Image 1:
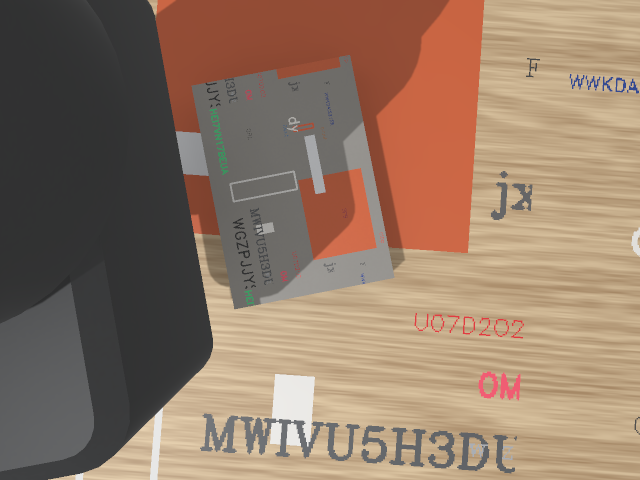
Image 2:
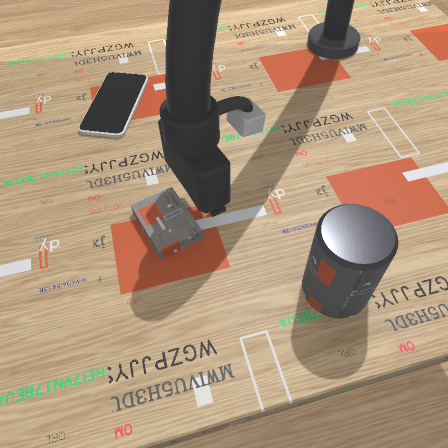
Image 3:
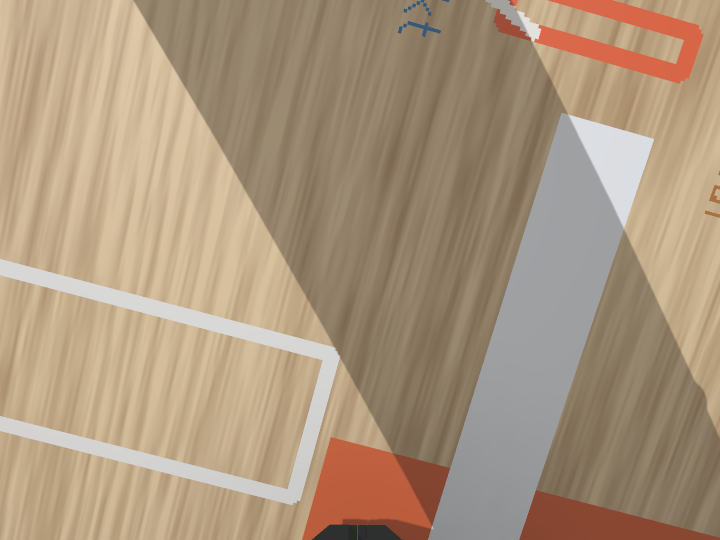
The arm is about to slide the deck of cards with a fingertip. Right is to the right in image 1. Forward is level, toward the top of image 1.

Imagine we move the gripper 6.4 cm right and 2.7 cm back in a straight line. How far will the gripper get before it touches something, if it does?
About 1.5 cm
